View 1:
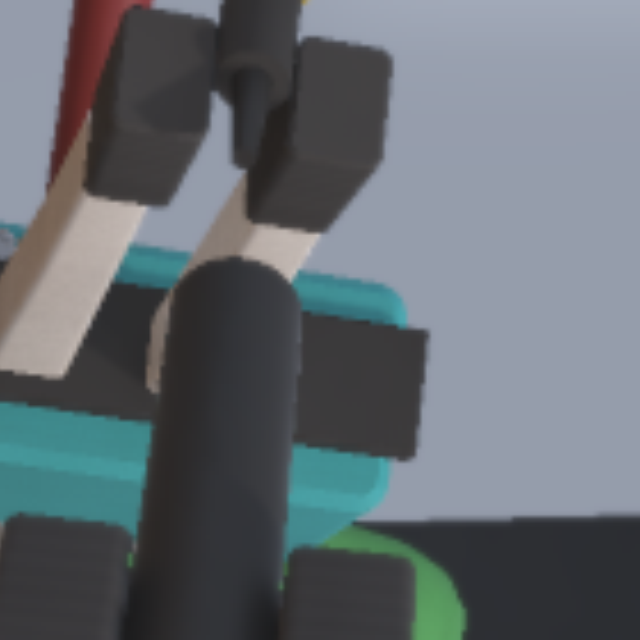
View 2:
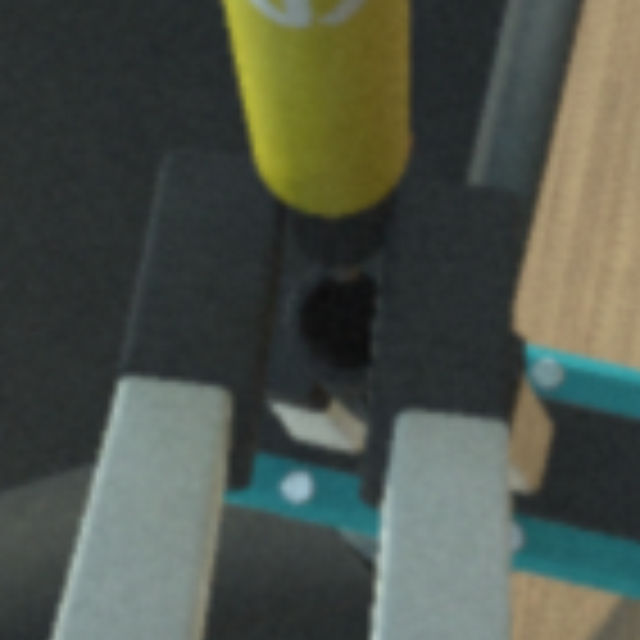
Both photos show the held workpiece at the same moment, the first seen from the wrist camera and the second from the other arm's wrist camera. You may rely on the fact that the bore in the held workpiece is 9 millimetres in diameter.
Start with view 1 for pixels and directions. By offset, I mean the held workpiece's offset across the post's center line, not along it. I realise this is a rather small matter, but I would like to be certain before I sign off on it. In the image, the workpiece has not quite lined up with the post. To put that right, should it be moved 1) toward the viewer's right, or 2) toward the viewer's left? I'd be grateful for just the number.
2
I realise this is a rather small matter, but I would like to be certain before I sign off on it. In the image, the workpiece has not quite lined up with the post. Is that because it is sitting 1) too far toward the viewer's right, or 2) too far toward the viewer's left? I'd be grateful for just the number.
1
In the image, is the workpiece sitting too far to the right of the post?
Yes
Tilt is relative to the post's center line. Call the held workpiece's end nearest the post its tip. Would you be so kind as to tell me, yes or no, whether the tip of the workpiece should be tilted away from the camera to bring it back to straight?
No
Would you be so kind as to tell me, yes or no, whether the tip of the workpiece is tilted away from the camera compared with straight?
Yes
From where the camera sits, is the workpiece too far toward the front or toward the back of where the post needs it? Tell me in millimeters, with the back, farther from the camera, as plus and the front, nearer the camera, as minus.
-2.1 mm
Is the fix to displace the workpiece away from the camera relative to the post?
Yes
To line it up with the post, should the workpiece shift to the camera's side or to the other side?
the other side
